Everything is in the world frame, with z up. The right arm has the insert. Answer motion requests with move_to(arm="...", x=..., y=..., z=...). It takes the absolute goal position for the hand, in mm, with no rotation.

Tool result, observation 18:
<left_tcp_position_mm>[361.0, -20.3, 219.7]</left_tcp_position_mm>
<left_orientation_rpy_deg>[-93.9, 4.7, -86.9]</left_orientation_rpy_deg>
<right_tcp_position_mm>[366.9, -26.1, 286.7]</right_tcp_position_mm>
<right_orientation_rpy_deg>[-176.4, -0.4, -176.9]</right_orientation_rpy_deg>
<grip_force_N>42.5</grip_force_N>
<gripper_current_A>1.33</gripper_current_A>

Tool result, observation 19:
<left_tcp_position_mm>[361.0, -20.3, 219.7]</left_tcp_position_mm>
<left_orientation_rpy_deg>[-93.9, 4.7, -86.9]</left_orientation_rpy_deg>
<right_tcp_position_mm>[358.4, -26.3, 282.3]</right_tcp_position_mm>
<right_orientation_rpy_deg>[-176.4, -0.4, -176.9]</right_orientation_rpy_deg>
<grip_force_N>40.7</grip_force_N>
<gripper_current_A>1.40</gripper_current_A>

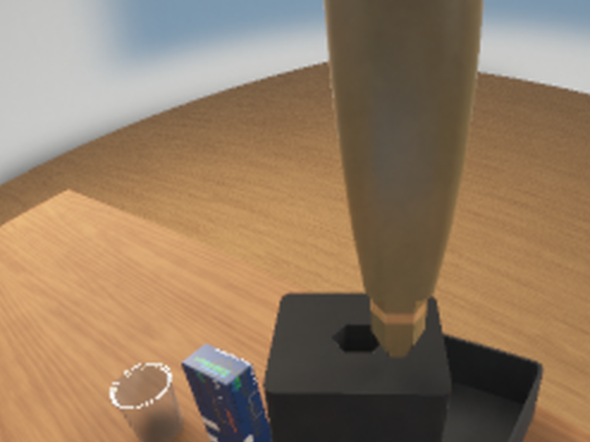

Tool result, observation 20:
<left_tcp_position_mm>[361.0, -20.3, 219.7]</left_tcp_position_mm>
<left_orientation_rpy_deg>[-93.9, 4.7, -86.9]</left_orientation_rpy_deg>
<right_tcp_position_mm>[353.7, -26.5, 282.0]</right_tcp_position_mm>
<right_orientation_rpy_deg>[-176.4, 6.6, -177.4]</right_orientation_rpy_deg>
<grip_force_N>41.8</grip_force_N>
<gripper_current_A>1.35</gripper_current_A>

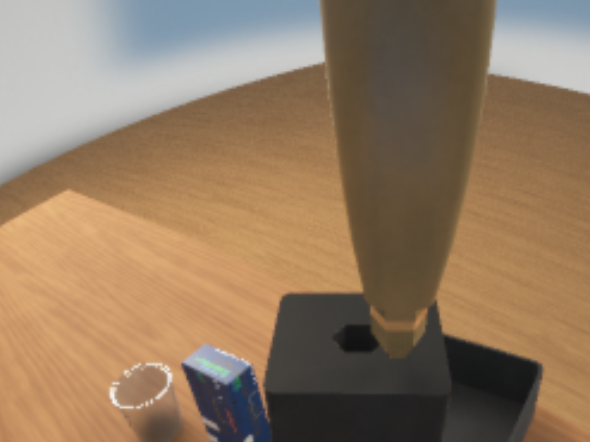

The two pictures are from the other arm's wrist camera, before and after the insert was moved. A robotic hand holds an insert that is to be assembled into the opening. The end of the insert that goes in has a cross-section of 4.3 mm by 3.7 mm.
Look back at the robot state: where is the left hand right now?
[361.0, -20.3, 219.7]
